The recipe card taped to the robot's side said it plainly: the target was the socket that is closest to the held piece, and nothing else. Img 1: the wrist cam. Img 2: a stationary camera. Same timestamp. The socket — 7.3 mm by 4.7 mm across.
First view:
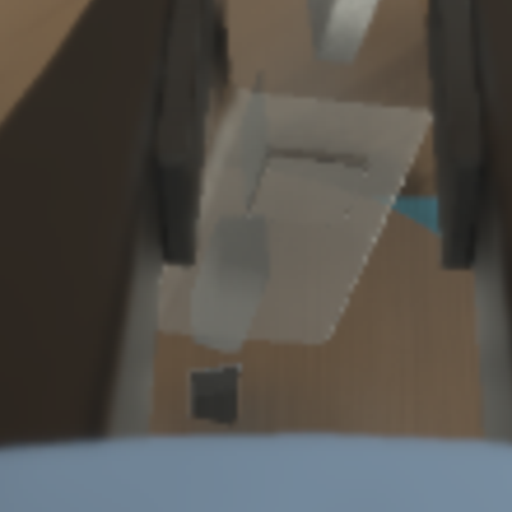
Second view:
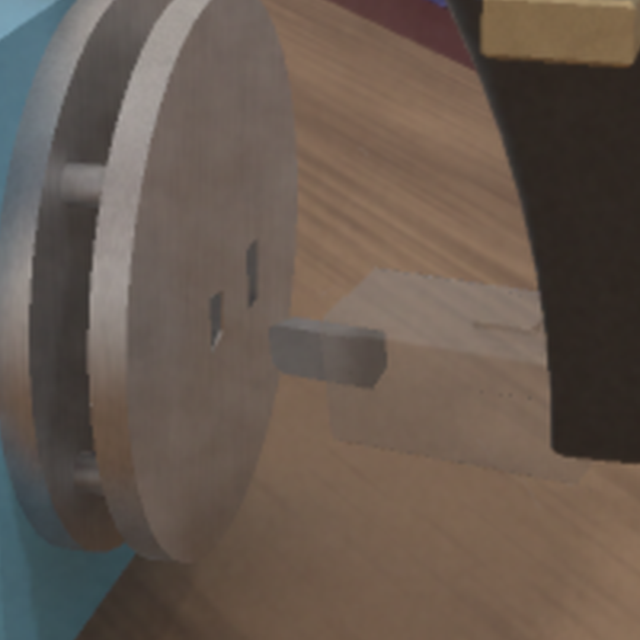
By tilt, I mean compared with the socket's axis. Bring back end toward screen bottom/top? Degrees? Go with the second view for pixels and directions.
Toward screen top, 3°

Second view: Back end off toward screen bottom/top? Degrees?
Toward screen bottom, 3°

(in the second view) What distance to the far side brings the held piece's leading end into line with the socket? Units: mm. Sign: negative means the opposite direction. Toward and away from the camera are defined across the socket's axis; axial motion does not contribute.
-1.0

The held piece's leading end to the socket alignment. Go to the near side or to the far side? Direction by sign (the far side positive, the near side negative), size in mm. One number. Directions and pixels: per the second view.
-1.0

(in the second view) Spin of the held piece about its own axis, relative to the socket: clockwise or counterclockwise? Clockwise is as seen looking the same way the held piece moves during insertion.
counterclockwise

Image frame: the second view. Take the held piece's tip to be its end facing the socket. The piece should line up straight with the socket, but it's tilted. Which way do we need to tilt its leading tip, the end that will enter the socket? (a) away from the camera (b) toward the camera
b
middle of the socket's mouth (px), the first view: [213, 393]
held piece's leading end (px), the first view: [210, 329]
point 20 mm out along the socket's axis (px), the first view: [205, 266]
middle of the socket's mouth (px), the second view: [216, 318]
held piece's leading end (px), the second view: [275, 339]
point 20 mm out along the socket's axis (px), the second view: [370, 333]
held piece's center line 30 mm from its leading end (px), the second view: [491, 376]
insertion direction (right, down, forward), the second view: [-0.97, -0.09, 0.21]
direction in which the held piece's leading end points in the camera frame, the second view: [-0.89, -0.13, 0.44]
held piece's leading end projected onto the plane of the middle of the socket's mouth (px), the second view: [217, 333]
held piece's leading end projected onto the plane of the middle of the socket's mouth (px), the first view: [213, 376]
